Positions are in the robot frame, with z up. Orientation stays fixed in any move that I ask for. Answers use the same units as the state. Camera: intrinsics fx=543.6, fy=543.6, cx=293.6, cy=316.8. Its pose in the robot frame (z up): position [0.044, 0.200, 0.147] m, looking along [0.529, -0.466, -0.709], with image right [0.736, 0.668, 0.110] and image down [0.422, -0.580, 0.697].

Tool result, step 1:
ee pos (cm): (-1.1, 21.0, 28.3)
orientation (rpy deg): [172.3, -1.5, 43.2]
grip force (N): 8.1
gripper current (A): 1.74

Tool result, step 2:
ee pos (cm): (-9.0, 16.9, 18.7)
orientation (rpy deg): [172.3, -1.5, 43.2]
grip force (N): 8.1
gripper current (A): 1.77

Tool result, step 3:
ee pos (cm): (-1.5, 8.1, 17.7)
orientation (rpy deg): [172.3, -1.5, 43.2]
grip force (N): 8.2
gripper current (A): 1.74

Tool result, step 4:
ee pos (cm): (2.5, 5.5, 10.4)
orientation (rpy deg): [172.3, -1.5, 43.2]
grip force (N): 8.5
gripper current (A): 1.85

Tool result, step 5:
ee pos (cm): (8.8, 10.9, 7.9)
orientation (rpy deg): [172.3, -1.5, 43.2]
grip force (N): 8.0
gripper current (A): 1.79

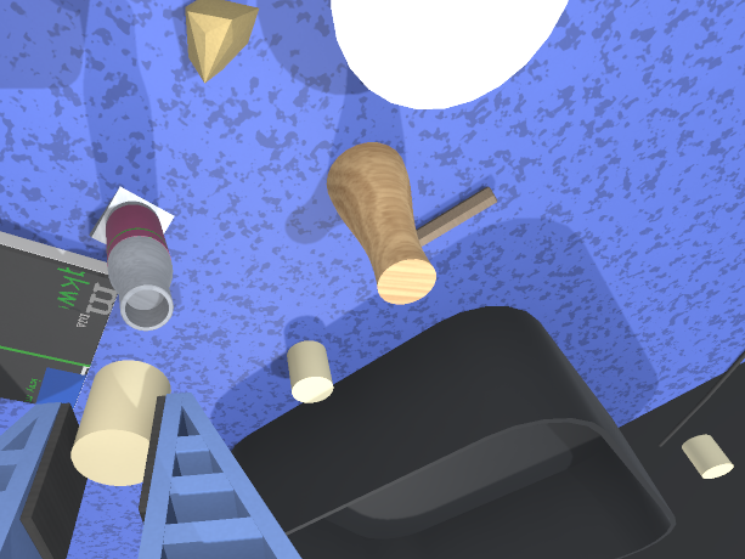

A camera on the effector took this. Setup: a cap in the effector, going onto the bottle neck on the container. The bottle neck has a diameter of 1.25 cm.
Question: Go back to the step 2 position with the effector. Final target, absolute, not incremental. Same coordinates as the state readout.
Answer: (-9.0, 16.9, 18.7)
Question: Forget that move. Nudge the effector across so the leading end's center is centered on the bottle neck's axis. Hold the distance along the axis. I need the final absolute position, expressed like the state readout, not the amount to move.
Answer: (8.5, 12.2, 7.5)
